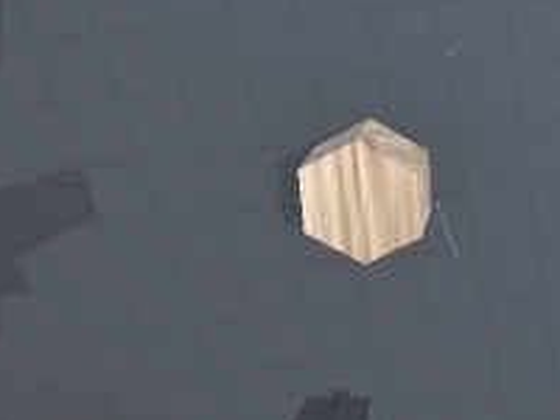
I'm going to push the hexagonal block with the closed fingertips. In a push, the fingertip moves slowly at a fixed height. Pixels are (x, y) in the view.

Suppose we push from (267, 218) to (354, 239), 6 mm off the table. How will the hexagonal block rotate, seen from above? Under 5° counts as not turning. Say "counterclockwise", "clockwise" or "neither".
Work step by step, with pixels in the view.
In the view, it goes mostly right.
The center of mass is at (367, 191). Projected to the push's height, it's at (369, 186).
The push's line passes below the center of mass.
Pushing right, below the center of mass, turns it counterclockwise.
Answer: counterclockwise
